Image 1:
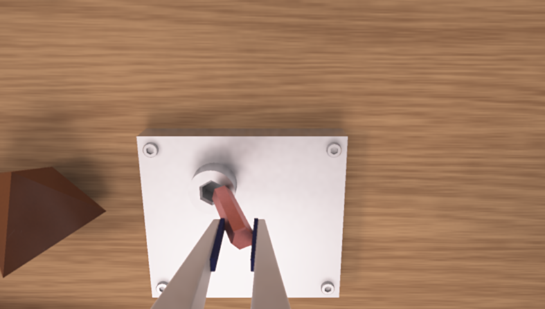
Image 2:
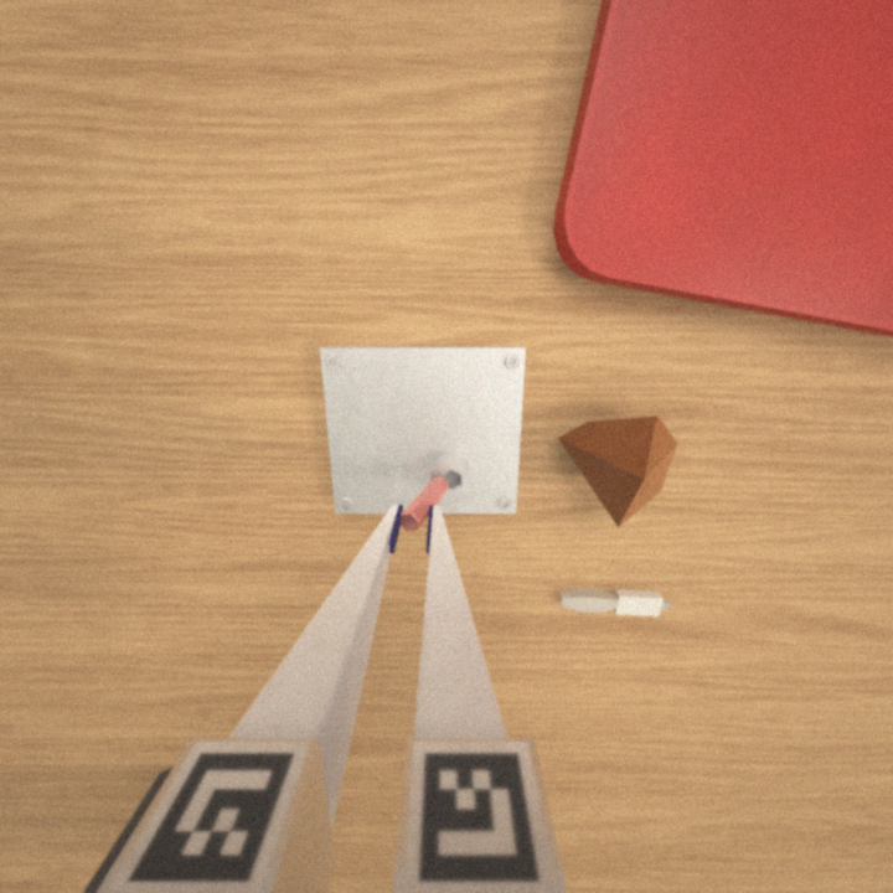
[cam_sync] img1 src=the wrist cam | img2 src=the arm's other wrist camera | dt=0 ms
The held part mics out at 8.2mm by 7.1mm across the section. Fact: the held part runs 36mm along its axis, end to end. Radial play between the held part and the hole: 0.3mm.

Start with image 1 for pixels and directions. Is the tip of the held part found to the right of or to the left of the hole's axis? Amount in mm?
4.1 mm right
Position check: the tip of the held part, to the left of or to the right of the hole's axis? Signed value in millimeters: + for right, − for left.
4.1
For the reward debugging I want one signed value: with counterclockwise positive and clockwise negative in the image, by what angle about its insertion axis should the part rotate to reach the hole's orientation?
15°
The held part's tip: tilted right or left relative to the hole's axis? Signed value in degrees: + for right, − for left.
-16
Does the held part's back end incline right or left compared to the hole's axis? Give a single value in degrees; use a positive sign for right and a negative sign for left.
16
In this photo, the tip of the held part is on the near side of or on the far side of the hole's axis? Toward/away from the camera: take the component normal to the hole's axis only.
near side
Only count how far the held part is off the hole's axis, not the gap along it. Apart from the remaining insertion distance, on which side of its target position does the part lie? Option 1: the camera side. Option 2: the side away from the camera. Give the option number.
1
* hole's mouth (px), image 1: (211, 192)
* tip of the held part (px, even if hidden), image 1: (221, 194)
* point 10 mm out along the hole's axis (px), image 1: (207, 203)
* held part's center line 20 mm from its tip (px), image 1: (232, 216)
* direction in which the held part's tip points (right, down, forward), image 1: [-0.29, -0.30, 0.91]
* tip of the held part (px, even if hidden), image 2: (440, 484)
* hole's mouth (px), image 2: (451, 481)
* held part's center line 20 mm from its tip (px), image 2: (425, 503)
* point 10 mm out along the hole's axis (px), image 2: (451, 490)
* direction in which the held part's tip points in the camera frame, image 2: [0.29, -0.27, 0.92]
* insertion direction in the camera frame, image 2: [0.00, -0.30, 0.95]
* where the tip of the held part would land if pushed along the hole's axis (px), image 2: (440, 481)
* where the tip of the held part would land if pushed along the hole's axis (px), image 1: (222, 191)
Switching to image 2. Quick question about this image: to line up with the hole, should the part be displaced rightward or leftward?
It should be displaced rightward.
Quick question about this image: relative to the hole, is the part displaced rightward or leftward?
It's displaced leftward.
